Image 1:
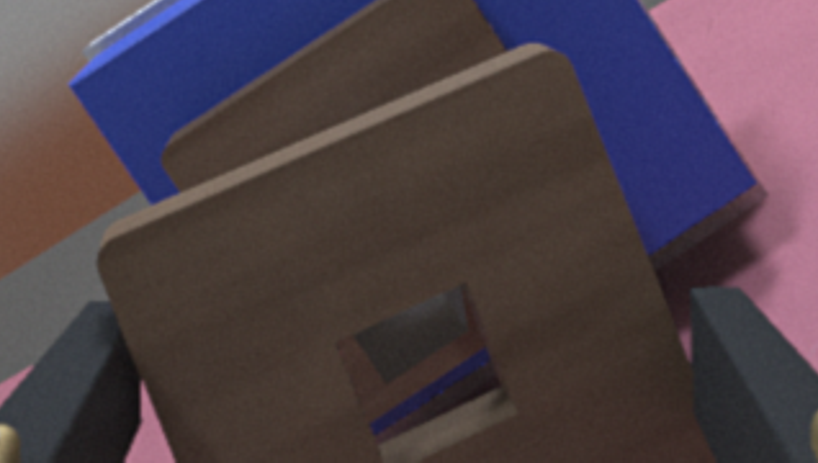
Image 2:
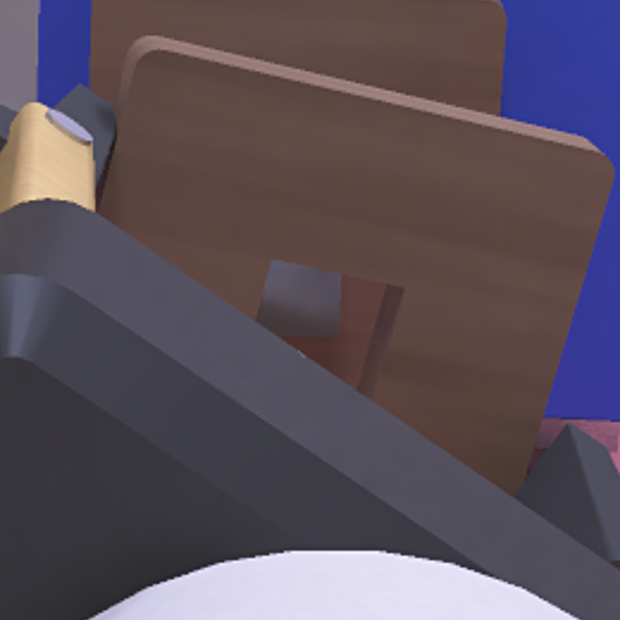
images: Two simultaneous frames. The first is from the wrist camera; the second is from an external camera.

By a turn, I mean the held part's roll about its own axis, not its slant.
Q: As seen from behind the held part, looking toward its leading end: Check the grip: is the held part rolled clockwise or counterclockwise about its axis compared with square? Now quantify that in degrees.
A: counterclockwise, 20.8°
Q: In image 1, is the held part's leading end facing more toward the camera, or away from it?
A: away
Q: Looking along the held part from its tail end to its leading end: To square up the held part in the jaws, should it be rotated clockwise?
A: yes
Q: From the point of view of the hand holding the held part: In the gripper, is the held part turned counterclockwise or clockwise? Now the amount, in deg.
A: counterclockwise, 20.8°
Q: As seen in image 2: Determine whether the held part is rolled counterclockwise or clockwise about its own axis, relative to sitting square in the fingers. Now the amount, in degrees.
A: counterclockwise, 20.8°
